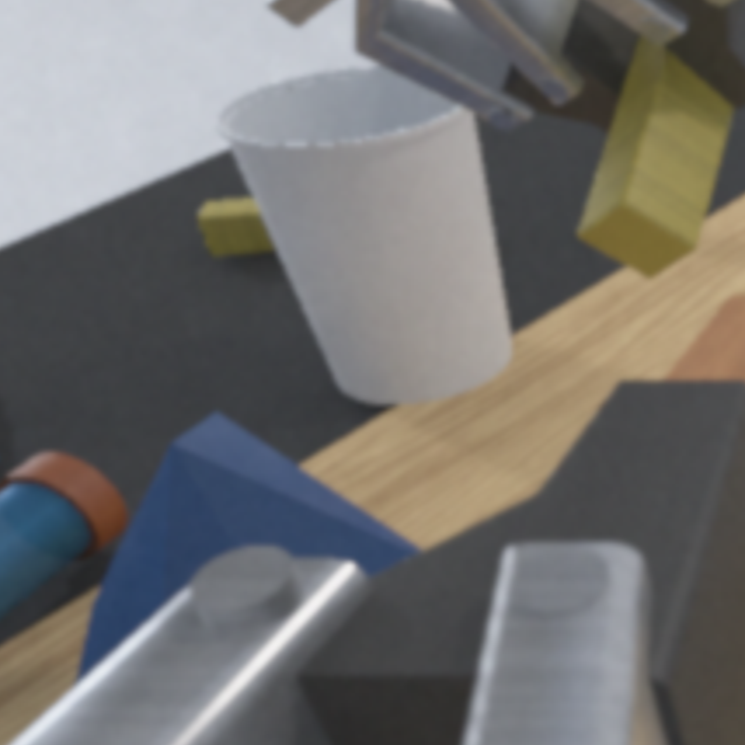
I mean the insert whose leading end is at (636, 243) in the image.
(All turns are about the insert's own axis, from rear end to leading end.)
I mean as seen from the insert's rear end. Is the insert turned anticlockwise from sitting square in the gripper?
No
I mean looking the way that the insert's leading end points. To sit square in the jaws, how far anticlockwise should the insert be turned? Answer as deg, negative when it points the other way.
8
